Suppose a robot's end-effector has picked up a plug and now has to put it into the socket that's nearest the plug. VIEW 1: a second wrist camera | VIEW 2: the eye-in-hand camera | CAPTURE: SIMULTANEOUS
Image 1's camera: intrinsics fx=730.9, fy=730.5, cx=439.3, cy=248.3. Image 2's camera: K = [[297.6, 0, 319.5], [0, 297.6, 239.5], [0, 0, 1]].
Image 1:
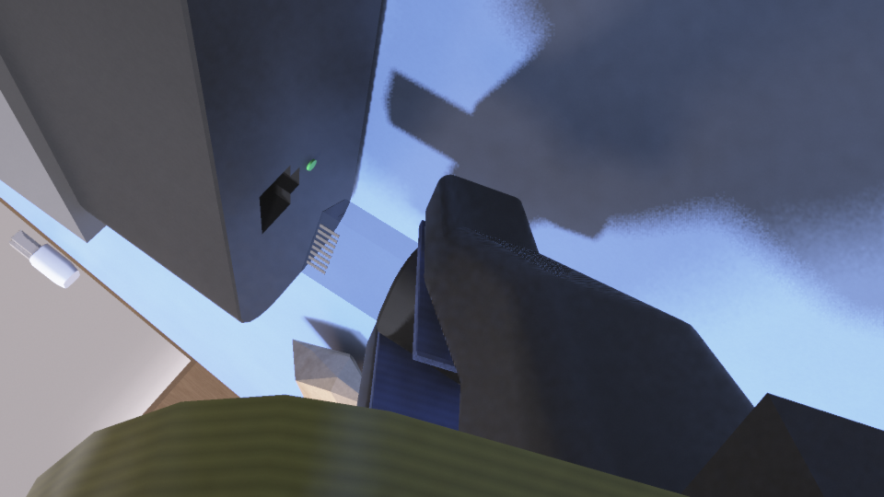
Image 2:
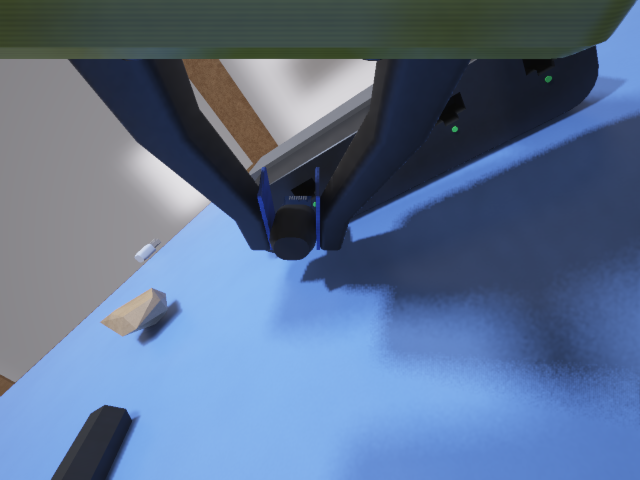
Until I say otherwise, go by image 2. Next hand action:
Tilt the plug's rear end 4 deg left and 4 deg to the far side, pivoting on its tip. Turn it 32 deg counterclockwise, as seen from its rear end. Move the plug 1.1 mm right and 3.1 mm to the near side. Then push it straight in.

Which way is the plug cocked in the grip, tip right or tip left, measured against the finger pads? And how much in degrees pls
0 deg
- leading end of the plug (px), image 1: (322, 234)
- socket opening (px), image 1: (275, 200)
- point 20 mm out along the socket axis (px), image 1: (382, 275)
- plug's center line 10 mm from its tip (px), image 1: (375, 267)
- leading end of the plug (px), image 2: (298, 202)
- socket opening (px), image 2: (305, 190)
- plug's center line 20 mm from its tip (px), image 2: (295, 223)
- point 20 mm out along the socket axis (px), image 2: (298, 210)
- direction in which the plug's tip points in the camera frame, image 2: [0.00, -0.51, 0.86]
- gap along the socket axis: 8.2 mm
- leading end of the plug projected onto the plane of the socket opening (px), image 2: (301, 195)
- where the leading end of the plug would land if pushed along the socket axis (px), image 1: (280, 205)

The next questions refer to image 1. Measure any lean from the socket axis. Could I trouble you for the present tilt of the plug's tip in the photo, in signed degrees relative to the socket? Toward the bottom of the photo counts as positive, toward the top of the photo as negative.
+3°

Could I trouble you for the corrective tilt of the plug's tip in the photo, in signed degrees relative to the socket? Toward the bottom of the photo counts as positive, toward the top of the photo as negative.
-3°
